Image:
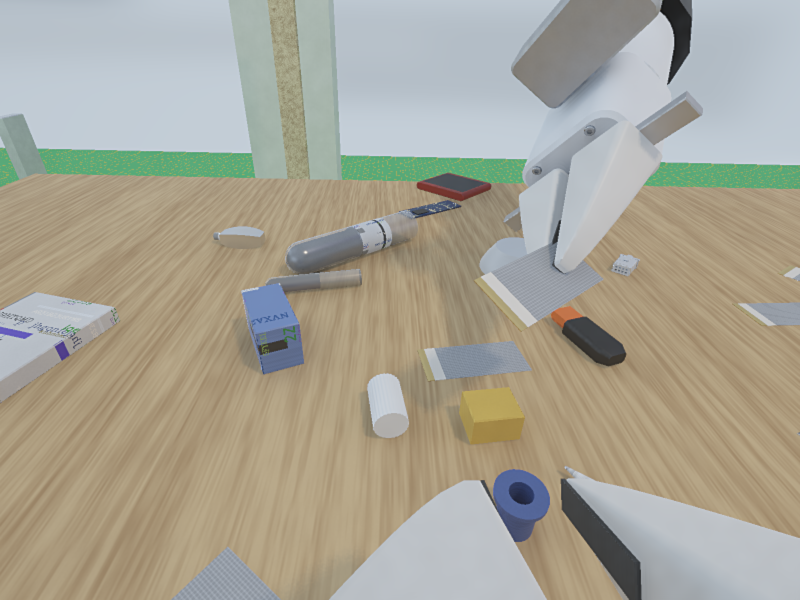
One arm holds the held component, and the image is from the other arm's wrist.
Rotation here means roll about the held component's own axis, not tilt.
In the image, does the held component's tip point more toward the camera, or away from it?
toward

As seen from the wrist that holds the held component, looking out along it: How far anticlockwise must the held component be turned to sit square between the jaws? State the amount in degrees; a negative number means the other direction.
+21
